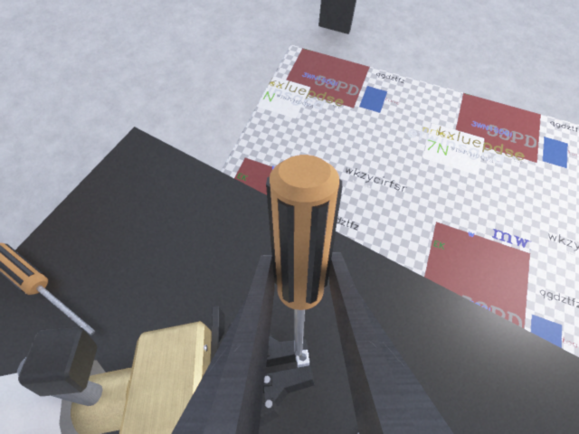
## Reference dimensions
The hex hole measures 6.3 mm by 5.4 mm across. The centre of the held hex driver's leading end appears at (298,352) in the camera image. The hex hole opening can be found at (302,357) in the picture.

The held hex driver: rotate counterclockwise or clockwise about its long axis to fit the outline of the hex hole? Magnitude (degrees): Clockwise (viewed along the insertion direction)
Can't tell exactly from this view: somewhere between 34° clockwise and 4° clockwise. I'd look again from closer, or from another side.
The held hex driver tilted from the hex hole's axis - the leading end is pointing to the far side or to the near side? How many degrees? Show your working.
Leading end at (298,352)
50 mm back along its center line: (299,321)
If it were straight, that would be at (296,321)
The difference has a component of 0.2 px to the far side
At about 1.68 px/mm, that's 0.2 / 1.68 = 0.1 mm
Its rear end leans asin(0.1 / 50) = 0° that way
Answer: 0°
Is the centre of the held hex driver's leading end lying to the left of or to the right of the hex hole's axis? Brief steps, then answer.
Leading end at (298,352), hex hole at (302,357)
Gap along the axis ≈ 7.8 mm
Pushed straight in, it lands at (298,356)
Its miss has a component of 4.3 px left
Scale that way ≈ 1.41 px/mm
Offset = 4.3 / 1.41 = 3.0 mm
Answer: Left
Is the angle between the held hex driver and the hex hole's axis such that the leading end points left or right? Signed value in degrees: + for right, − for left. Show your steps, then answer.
Leading end at (298,352)
50 mm back along its center line: (299,321)
If it were straight, that would be at (296,321)
The difference has a component of 2.5 px right
At about 1.74 px/mm, that's 2.5 / 1.74 = 1.4 mm
Its rear end leans asin(1.4 / 50) = 2° that way, so its leading end points left
Answer: -2
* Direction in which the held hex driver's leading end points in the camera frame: [0.01, 0.68, 0.74]
